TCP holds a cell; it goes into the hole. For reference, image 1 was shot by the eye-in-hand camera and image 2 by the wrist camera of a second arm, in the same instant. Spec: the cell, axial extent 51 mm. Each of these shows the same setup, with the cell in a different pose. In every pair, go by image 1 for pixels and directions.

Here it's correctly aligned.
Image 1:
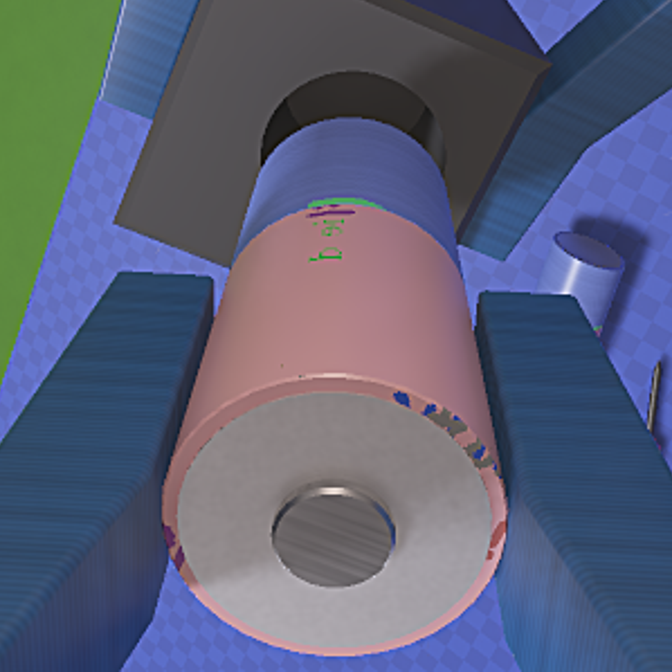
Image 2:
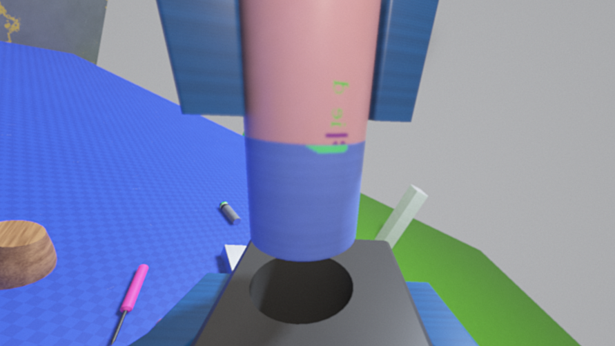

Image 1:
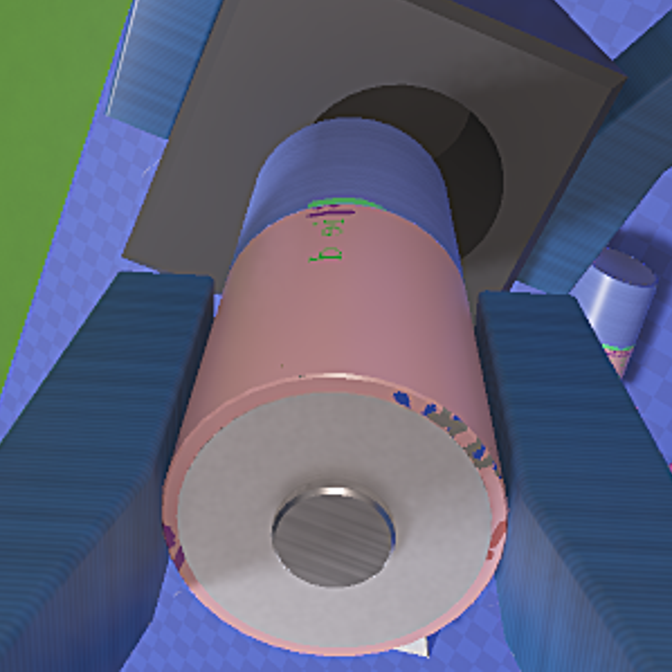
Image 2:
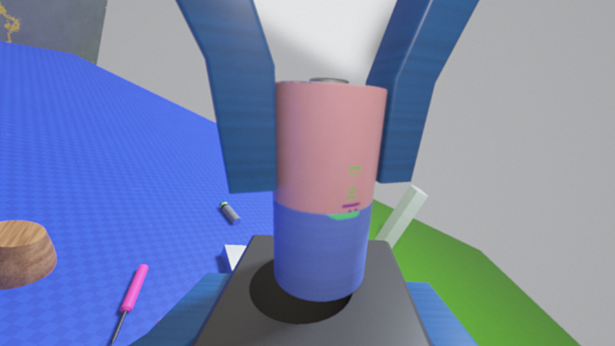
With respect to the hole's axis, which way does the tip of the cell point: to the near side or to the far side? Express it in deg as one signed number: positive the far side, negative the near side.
0
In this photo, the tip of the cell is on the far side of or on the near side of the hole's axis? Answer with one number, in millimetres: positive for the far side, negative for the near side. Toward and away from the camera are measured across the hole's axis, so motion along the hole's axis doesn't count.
+3
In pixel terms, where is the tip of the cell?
(350, 207)
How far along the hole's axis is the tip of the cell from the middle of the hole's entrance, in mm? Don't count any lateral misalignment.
0 mm

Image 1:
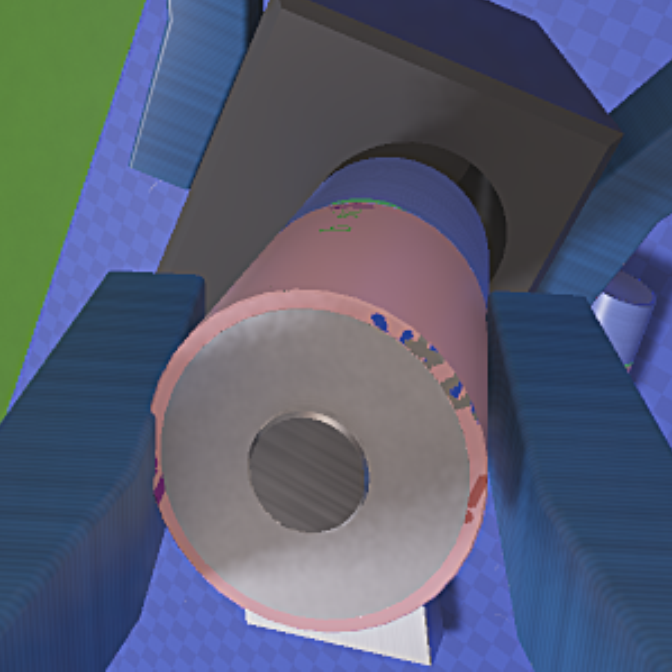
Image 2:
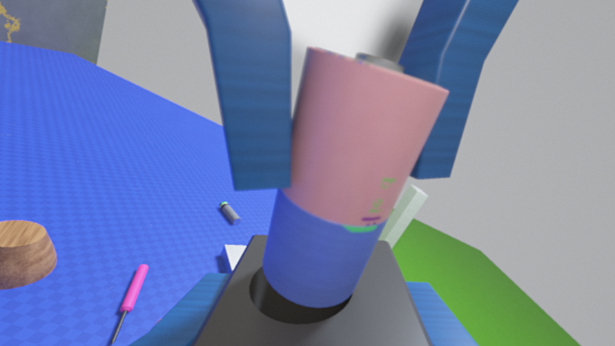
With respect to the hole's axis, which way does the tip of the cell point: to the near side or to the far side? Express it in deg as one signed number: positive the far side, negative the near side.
+13
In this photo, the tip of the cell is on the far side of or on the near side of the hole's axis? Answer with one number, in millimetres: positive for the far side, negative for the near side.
0
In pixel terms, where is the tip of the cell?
(390, 252)
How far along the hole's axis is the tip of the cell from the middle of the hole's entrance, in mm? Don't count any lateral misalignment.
5 mm

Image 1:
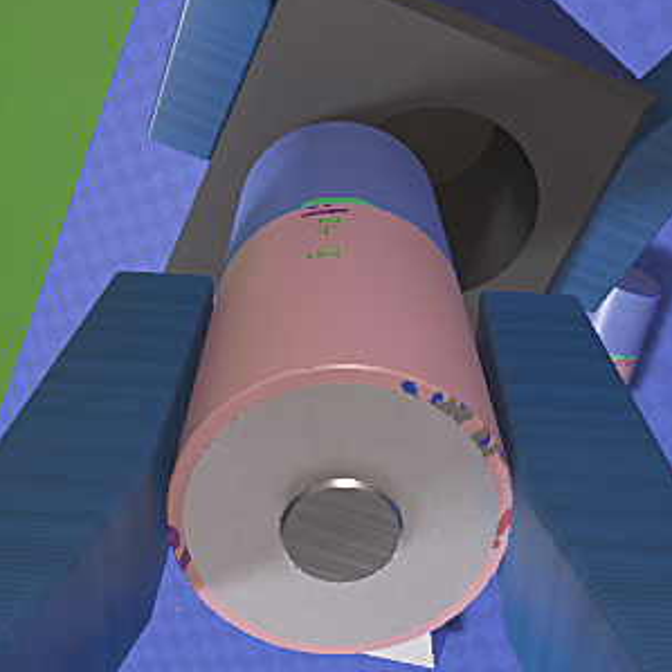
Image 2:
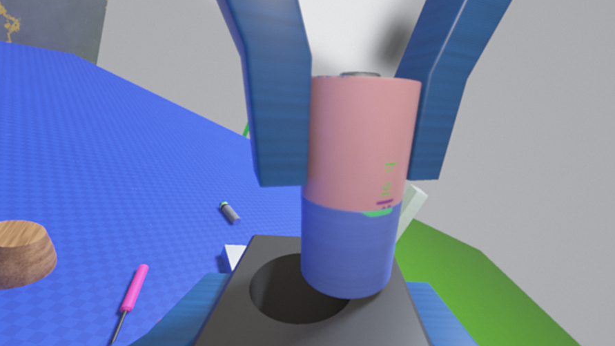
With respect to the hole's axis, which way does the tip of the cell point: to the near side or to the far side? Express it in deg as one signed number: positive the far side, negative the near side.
+1
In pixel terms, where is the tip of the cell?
(337, 211)
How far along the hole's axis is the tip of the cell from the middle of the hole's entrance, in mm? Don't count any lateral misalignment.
2 mm
